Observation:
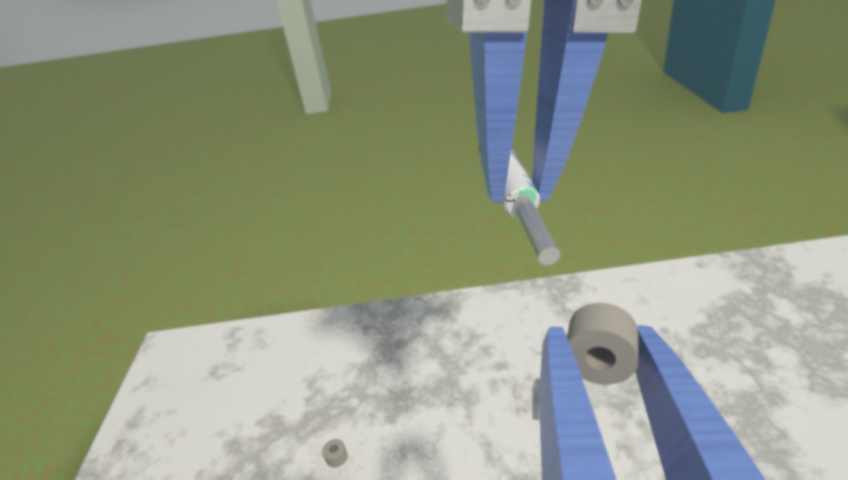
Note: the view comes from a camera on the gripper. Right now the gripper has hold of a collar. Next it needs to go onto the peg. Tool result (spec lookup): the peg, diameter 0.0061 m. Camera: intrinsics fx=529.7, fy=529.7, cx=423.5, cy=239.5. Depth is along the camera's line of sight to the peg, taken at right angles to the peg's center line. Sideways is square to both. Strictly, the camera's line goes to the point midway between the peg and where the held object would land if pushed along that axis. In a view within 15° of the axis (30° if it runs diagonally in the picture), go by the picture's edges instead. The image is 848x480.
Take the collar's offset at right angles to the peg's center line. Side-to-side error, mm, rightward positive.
3.5 mm
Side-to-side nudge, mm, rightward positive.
-3.5 mm
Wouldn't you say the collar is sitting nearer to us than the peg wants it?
No
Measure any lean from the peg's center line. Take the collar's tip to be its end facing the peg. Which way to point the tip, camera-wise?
Toward the camera.
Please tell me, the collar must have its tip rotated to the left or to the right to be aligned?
To the left.
